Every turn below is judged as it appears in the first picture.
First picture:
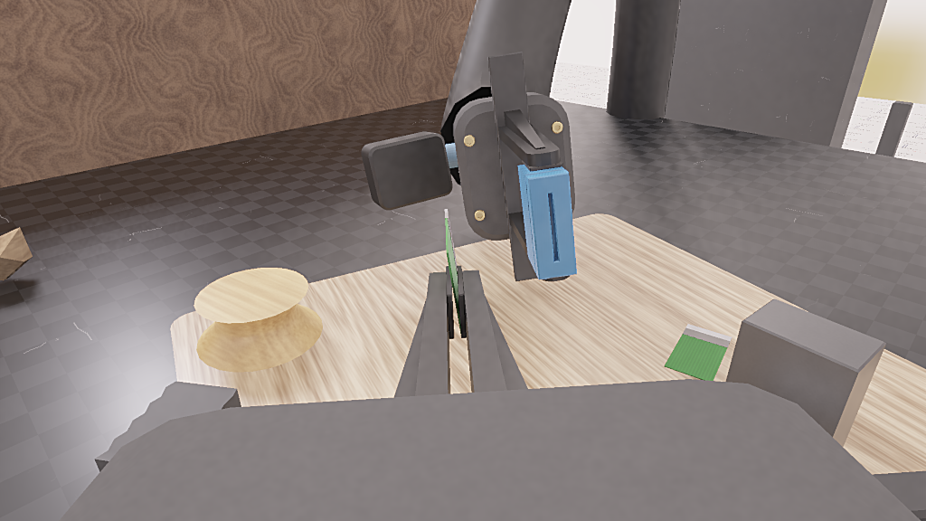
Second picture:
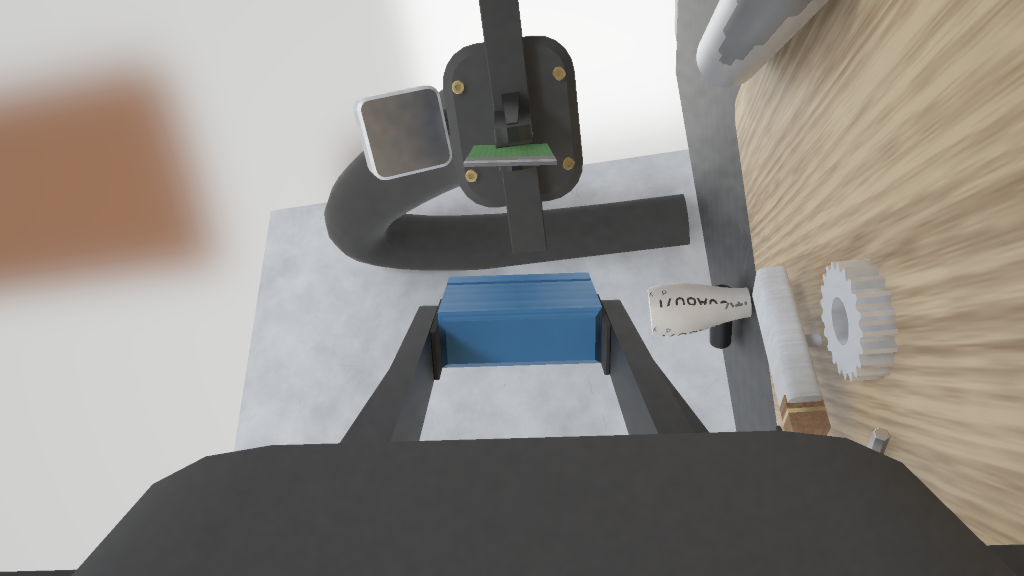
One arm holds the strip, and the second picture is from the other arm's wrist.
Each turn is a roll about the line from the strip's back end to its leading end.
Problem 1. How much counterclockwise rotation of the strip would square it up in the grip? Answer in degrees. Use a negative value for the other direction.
-6
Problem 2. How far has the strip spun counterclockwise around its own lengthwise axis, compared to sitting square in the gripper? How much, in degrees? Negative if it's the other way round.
6
